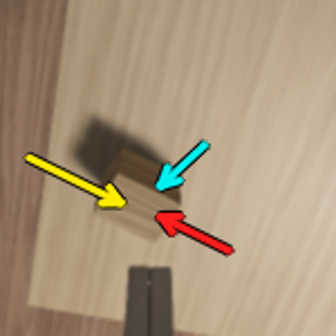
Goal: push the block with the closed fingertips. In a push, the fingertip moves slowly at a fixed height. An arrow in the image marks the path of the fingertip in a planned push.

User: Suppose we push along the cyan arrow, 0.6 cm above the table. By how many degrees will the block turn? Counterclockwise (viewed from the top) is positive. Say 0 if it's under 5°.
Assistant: -42
